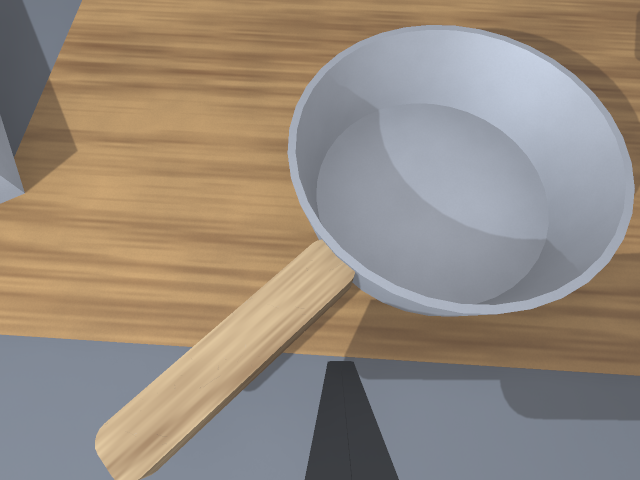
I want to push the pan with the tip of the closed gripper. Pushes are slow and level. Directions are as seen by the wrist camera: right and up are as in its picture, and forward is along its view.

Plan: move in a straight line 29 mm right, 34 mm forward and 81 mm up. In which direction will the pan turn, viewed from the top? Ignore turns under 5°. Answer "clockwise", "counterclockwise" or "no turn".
clockwise
